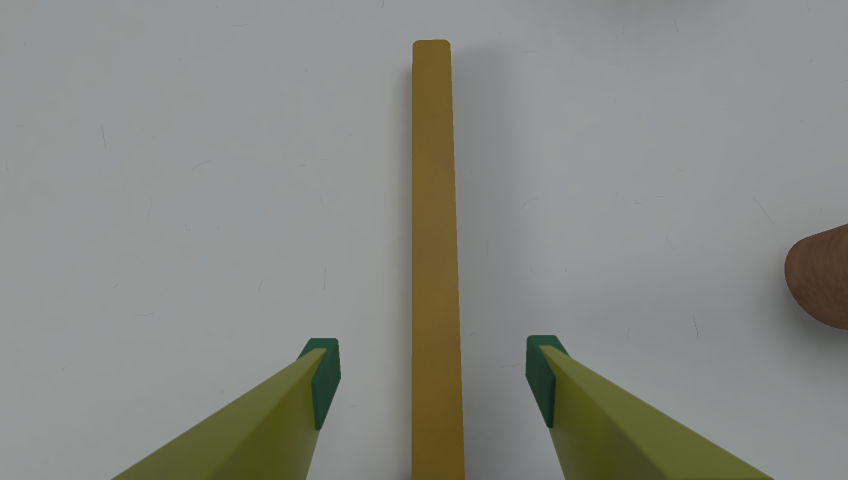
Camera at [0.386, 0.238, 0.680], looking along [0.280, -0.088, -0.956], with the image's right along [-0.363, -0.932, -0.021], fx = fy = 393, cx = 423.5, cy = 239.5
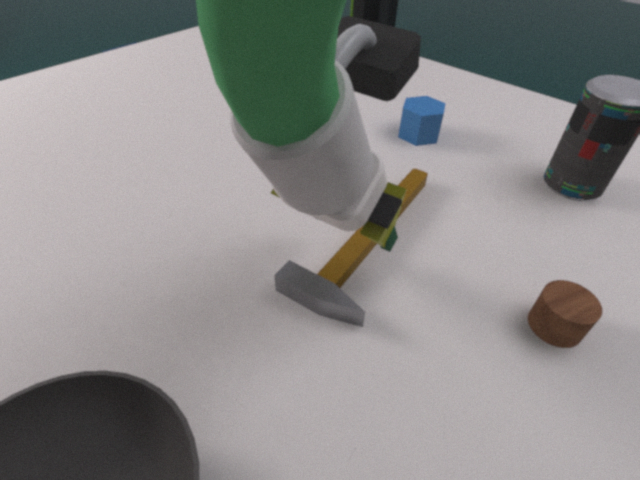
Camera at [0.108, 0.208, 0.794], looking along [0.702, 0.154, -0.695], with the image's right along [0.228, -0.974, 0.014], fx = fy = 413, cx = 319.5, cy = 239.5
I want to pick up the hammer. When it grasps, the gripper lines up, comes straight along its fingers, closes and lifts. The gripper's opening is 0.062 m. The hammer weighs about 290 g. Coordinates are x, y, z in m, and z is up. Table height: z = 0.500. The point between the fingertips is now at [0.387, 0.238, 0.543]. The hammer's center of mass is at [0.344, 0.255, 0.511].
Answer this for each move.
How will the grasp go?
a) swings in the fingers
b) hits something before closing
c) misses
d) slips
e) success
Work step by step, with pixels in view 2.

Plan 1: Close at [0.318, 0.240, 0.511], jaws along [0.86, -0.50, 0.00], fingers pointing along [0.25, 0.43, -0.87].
Open fingertips: [309, 328] and [358, 285]
Their height above the table: 0.011 m
Way in: clear.
The fingers overlap it by 0.016 m from their tips.
Width at the pads: 0.018 m
Once gripped, the pads press on it about 15° from head-on.
Weight: about 290 g
Center of mass: [324, 281]
The pads can hold that.
Answer: e
